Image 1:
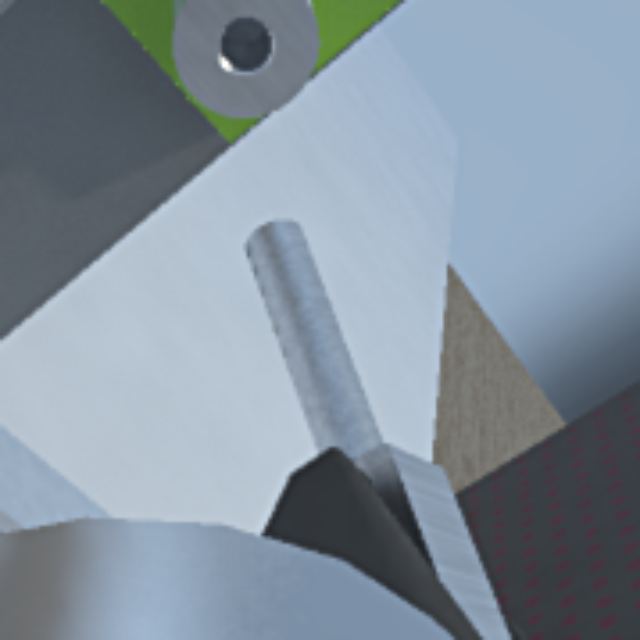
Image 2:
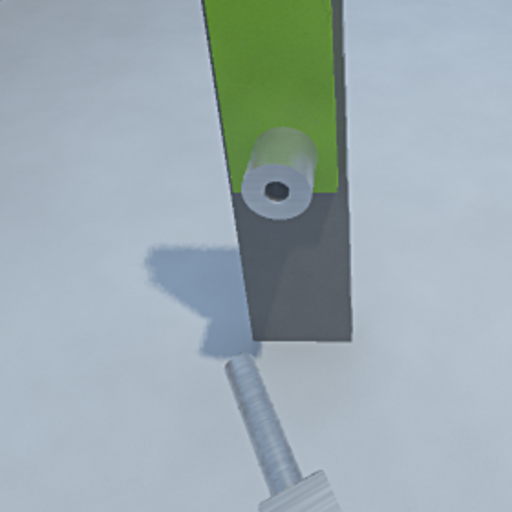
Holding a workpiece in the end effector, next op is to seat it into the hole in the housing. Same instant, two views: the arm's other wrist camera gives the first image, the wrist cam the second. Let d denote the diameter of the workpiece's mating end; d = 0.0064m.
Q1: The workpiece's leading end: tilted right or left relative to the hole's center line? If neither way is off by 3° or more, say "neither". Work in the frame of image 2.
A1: Left
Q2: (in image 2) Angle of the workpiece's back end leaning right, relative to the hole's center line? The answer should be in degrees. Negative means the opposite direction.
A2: 30
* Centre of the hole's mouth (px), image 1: (246, 46)
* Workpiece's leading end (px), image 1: (272, 237)
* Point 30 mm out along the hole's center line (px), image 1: (257, 136)
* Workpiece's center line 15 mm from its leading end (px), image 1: (316, 356)
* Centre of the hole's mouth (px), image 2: (276, 192)
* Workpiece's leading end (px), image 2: (238, 362)
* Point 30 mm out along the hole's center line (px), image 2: (259, 270)
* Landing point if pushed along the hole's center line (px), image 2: (276, 191)
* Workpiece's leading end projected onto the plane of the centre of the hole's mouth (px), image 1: (248, 44)
